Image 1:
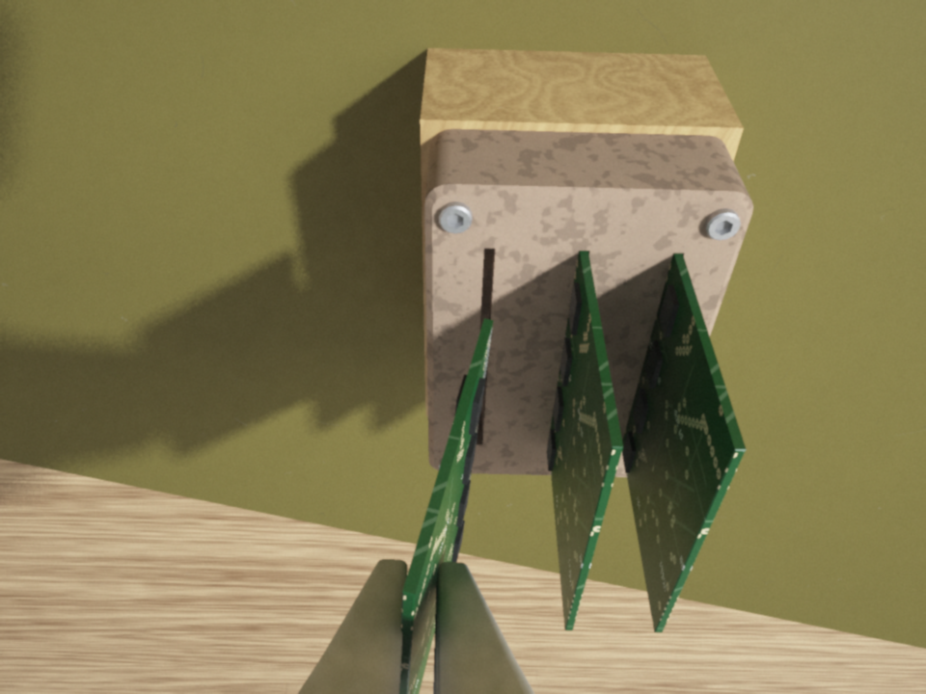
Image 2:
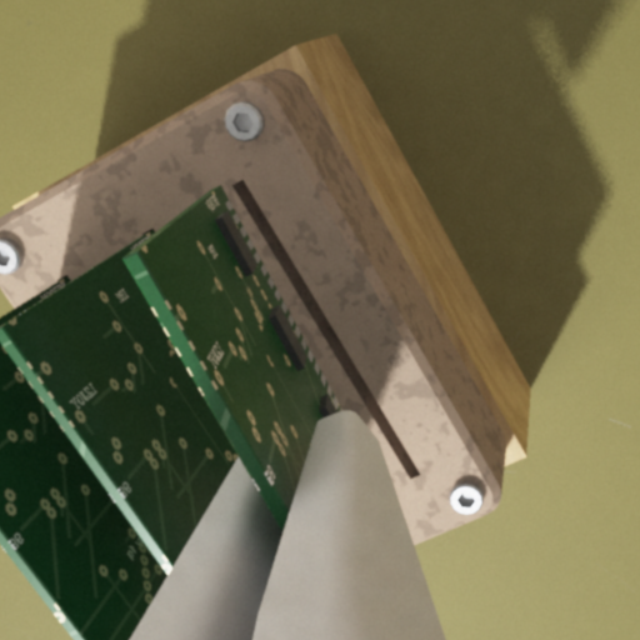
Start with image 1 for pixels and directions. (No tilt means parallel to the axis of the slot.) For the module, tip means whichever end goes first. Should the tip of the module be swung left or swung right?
It should be swung left.
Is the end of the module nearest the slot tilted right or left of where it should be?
right
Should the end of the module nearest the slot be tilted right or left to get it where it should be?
left
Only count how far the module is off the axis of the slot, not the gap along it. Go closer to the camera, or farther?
Closer.
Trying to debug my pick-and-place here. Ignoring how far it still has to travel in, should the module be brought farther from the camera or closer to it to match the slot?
Closer
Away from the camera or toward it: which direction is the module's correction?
Toward the camera.
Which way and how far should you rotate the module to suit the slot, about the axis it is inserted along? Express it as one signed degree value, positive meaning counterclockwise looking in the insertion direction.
+3°
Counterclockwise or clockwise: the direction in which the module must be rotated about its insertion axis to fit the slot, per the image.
counterclockwise
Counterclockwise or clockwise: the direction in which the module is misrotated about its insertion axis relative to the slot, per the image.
clockwise
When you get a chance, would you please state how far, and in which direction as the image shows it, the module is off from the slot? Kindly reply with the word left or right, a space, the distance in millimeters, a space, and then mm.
left 2 mm
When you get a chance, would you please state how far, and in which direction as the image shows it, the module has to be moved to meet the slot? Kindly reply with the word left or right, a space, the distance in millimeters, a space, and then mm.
right 2 mm
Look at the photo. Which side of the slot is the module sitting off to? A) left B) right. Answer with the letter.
A
